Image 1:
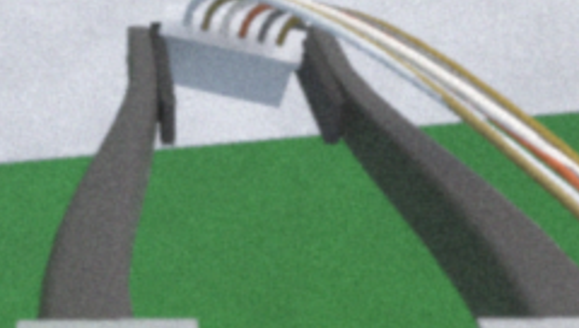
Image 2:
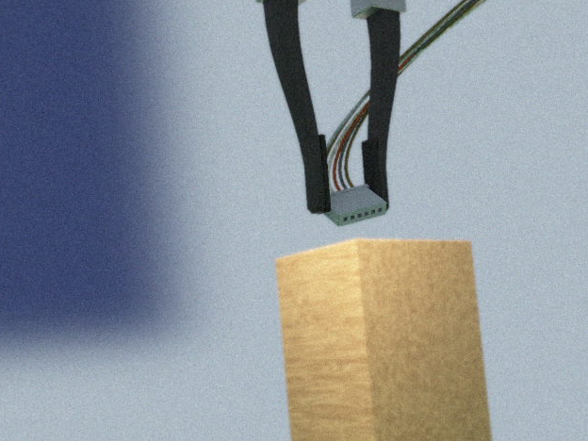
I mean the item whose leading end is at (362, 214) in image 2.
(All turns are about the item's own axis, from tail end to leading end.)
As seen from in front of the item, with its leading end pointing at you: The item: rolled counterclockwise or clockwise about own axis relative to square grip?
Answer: Counterclockwise

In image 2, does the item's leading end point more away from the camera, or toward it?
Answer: Toward

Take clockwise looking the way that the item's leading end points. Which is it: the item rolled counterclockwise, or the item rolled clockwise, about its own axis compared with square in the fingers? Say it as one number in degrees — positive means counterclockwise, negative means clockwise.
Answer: -15.2

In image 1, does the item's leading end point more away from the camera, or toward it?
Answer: Away

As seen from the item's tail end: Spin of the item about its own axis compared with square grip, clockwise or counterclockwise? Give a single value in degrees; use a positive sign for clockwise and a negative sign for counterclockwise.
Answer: +15.2
